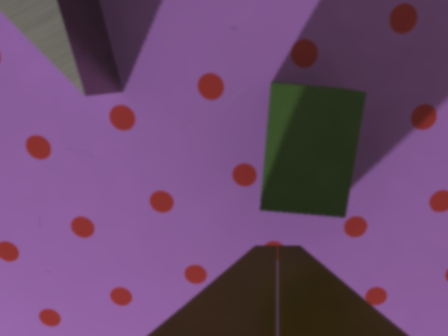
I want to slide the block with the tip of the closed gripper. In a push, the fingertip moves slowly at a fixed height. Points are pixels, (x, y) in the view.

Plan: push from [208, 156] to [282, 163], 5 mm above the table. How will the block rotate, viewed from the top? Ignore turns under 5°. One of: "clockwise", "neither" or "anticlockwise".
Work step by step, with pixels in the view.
In the view, it goes mostly right.
The center of mass is at [306, 145]. Projected to the push's height, it's at [304, 141].
The push's line passes below the center of mass.
Pushing right, below the center of mass, turns it counterclockwise.
Answer: anticlockwise
